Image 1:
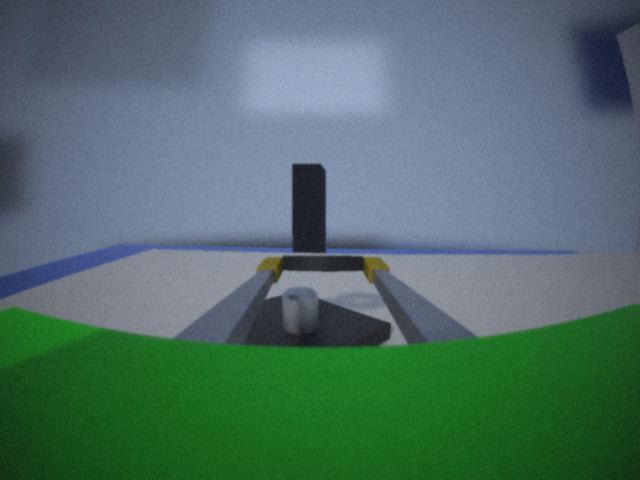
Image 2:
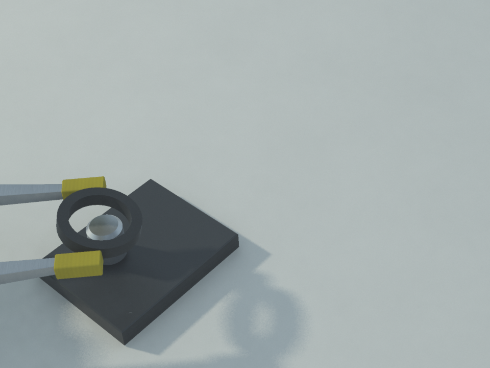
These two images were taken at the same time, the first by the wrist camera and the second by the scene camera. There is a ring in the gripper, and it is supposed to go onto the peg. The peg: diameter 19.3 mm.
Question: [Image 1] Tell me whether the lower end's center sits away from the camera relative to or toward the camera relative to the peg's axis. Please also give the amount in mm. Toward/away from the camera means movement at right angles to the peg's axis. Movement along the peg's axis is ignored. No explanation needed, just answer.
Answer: 1 mm toward

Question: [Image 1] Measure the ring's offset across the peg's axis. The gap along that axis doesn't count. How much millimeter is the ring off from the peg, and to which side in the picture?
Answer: 12 mm to the right

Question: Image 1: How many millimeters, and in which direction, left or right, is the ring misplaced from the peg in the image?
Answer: 12 mm, right

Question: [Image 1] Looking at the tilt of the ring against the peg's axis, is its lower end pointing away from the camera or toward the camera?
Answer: Toward

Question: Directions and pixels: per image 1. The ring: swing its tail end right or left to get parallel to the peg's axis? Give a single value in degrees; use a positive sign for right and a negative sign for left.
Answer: -1
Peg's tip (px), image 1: [299, 290]
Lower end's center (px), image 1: [322, 270]
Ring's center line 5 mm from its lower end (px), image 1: [322, 260]
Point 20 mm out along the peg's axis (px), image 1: [299, 254]
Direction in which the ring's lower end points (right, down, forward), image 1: [-0.01, 1.00, -0.07]
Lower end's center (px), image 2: [99, 227]
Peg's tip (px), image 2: [103, 225]
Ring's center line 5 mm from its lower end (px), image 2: [99, 220]
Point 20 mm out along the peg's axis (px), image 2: [97, 198]
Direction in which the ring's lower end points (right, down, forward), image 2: [-0.19, 0.72, 0.67]
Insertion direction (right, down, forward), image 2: [0.03, 0.72, 0.69]
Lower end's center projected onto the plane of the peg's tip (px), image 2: [102, 242]
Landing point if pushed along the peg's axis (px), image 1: [322, 291]

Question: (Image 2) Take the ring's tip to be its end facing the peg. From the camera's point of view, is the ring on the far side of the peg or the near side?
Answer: The near side

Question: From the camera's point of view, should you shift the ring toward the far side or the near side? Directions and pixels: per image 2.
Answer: The far side
